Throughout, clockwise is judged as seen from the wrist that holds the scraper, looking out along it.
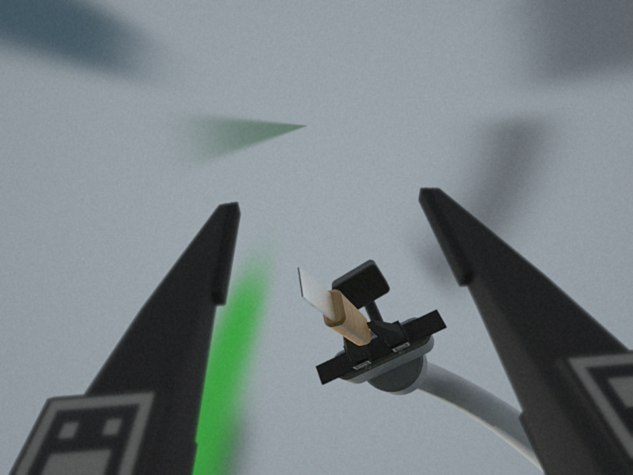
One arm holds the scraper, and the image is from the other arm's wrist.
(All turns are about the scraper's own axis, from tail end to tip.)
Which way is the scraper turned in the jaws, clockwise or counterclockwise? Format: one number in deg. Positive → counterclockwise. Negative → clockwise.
12.0
